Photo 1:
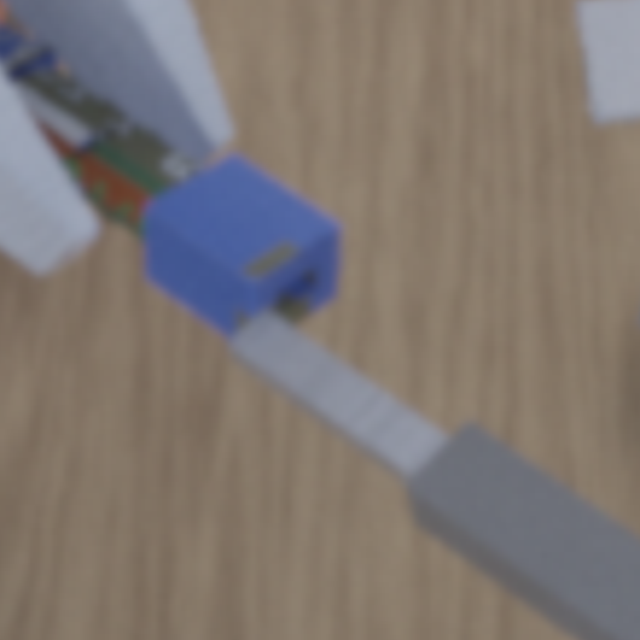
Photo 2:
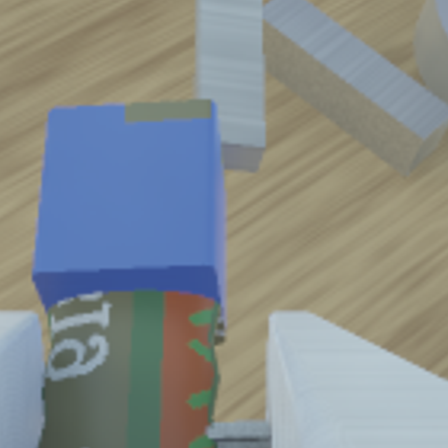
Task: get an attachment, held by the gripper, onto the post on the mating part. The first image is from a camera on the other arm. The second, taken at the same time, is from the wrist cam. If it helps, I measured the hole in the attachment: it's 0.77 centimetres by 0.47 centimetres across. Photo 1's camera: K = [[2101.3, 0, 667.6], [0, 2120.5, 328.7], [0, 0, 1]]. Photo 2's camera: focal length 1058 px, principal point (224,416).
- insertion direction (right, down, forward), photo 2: [0.00, -0.89, 0.46]
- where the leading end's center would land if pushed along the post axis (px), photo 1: (298,290)
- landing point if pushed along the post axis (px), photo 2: (141,147)

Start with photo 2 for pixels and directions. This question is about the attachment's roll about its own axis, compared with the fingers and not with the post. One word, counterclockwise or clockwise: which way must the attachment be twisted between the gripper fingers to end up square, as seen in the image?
clockwise

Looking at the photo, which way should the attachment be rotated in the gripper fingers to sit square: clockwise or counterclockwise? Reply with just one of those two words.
clockwise
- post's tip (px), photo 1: (249,334)
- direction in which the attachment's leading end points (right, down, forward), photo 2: [0.00, -0.89, 0.46]
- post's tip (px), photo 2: (228,156)
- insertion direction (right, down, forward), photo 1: [0.79, 0.51, -0.35]
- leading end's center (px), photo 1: (297,289)
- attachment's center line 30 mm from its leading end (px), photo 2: (129,398)
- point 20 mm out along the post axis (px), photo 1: (144,260)

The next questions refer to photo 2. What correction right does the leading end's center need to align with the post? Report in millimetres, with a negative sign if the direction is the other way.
9.4

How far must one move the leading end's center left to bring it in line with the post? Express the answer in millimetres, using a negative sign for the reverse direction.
-9.4

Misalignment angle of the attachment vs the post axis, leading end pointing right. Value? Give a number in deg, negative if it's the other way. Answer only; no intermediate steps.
0
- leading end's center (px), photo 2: (141,149)
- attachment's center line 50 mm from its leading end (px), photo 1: (46,116)
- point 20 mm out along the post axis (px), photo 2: (229,314)
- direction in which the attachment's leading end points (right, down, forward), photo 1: [0.79, 0.51, -0.35]

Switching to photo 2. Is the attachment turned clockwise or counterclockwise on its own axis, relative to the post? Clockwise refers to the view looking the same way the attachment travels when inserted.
counterclockwise

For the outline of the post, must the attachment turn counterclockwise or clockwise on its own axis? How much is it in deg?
clockwise, 15°
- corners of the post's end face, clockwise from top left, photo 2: (198,139), (265,147), (257,173), (192,165)
